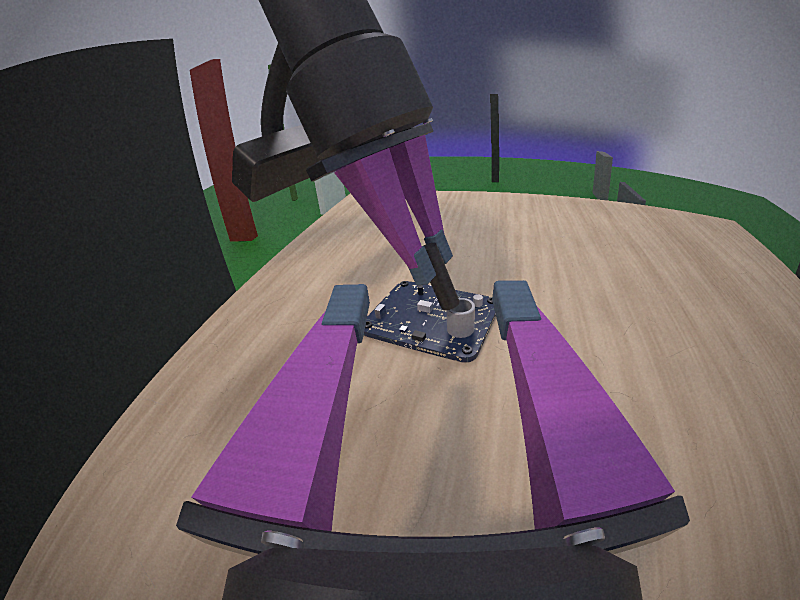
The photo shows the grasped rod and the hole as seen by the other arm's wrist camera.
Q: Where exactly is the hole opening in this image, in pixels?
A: [460, 305]
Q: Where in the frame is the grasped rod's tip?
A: [450, 304]
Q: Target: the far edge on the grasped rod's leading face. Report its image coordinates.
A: [450, 300]
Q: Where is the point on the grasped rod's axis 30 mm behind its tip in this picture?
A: [430, 255]
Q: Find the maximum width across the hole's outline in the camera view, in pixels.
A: 22 px
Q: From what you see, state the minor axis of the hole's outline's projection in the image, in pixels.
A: 13 px
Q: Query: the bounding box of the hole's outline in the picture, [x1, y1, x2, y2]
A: [449, 299, 472, 312]
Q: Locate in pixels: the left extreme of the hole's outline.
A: [449, 305]
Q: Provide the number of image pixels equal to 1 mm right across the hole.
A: 1.8
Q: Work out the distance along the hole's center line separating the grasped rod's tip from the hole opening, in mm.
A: 3.4 mm
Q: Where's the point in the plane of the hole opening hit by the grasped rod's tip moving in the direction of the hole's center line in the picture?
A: [450, 309]
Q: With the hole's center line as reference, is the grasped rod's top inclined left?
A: Yes
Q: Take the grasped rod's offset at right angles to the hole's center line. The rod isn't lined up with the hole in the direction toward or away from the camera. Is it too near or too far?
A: Too near
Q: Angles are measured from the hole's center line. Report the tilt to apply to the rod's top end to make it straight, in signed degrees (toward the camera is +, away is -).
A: +7°
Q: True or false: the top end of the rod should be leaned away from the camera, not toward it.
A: False
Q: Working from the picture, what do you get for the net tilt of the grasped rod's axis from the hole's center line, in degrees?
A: 20 degrees
